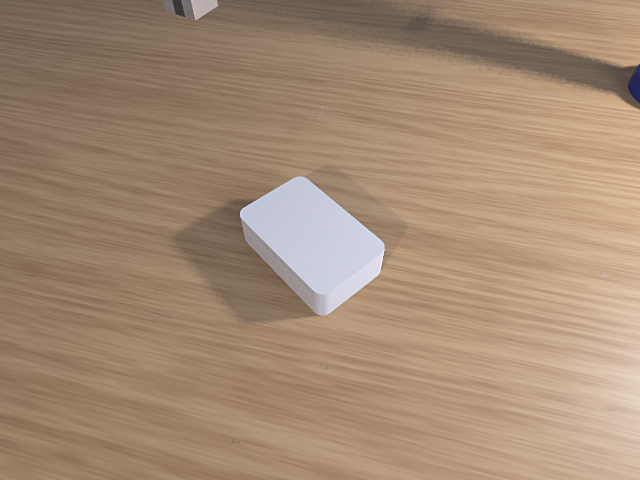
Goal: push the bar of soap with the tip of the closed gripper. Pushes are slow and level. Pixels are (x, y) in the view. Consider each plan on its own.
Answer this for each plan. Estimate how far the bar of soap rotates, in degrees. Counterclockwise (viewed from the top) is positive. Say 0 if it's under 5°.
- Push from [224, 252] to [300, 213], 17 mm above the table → -38
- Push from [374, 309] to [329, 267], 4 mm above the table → 0
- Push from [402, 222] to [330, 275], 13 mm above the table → -38
